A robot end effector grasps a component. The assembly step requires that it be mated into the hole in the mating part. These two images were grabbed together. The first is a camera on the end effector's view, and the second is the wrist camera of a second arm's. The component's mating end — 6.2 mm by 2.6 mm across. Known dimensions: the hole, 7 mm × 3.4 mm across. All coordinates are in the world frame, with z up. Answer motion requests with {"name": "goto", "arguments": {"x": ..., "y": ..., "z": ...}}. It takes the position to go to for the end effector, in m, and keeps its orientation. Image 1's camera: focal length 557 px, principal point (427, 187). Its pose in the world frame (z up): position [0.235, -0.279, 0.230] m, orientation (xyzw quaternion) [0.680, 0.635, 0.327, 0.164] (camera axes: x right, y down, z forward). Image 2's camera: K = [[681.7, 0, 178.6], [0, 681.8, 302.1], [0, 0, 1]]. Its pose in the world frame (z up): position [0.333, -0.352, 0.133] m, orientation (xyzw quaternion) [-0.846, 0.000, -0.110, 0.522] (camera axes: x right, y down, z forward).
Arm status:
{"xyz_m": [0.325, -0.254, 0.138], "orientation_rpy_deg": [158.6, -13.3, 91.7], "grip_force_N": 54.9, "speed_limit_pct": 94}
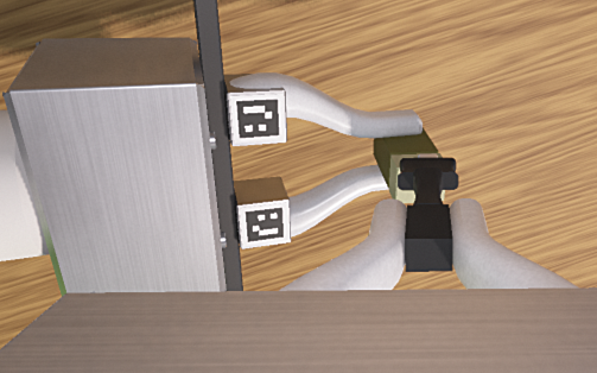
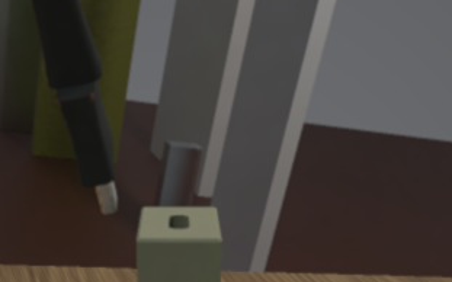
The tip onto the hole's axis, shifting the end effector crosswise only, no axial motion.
{"name": "goto", "arguments": {"x": 0.336, "y": -0.256, "z": 0.140}}
